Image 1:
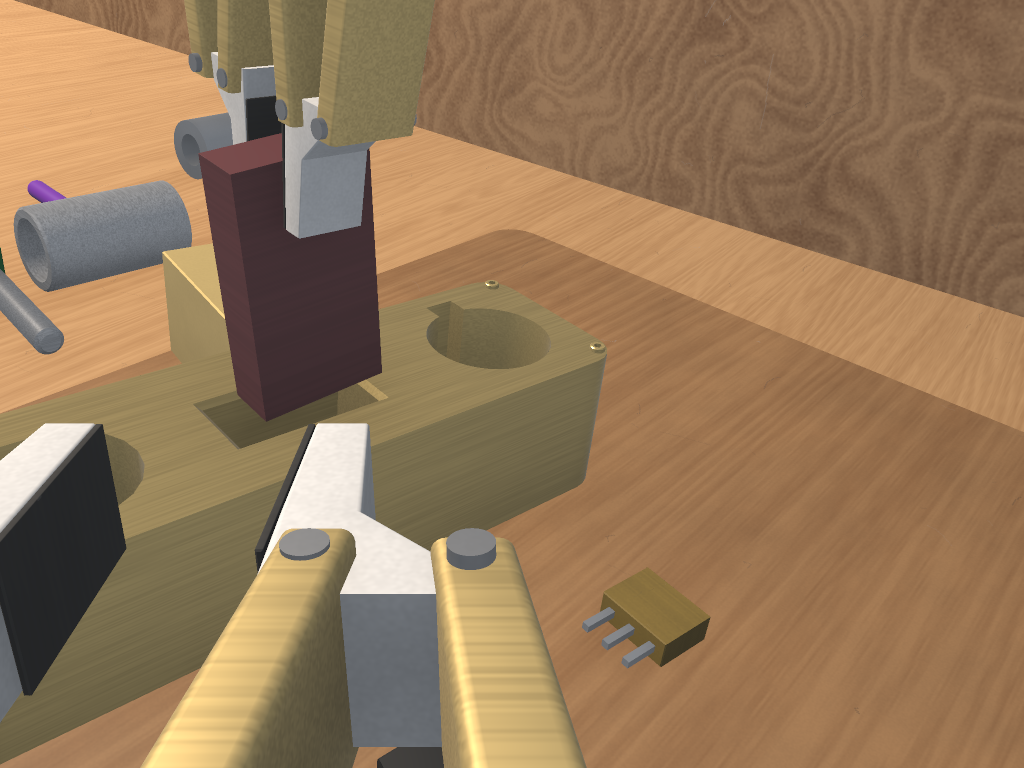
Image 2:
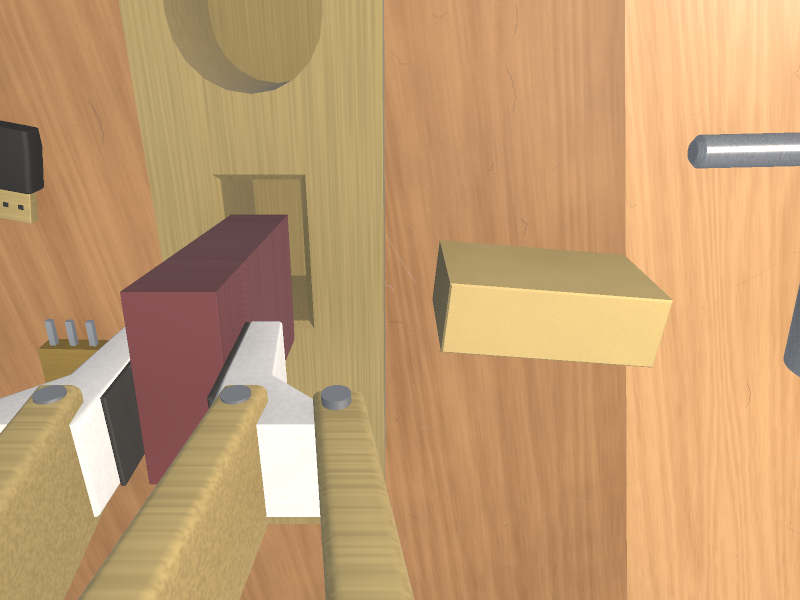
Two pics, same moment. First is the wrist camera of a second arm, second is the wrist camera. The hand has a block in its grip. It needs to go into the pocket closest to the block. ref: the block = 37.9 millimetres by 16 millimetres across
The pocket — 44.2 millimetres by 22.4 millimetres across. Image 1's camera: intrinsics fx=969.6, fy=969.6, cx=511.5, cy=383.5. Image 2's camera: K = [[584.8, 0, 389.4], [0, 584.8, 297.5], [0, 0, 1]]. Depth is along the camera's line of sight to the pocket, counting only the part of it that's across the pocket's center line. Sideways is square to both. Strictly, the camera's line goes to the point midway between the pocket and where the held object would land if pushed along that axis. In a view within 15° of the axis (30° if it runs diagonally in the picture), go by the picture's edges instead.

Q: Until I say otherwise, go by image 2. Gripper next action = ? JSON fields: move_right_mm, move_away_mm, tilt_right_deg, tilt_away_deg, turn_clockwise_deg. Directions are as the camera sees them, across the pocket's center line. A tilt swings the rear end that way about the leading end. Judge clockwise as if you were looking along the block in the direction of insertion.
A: {"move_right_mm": -2.7, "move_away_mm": -5.1, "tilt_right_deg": 3, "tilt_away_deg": 5, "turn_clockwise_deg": 0}
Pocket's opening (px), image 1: x=293, y=400
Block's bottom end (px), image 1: x=311, y=383
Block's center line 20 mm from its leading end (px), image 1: x=304, y=323
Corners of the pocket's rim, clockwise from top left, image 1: x=201, y=405, x=338, y=363, x=380, y=396, x=241, y=444
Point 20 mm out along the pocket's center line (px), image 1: x=292, y=339
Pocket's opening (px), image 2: x=265, y=255
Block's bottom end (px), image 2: x=263, y=279
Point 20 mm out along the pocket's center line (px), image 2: x=251, y=281
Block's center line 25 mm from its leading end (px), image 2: x=243, y=307
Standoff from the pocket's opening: 4.0 mm
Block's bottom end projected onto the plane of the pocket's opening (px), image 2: x=266, y=274
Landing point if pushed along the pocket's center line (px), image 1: x=311, y=395

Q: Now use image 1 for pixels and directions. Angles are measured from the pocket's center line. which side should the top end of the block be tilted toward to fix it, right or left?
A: right
